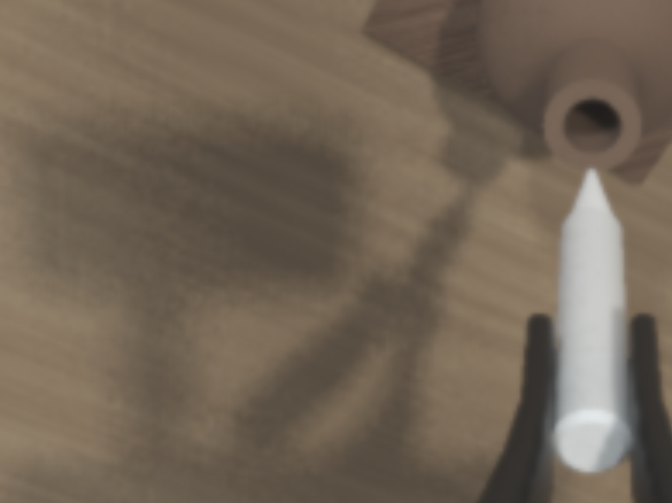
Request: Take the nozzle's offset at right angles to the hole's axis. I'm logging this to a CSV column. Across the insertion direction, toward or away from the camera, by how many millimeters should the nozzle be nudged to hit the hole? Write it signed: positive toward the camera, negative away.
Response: 8.4
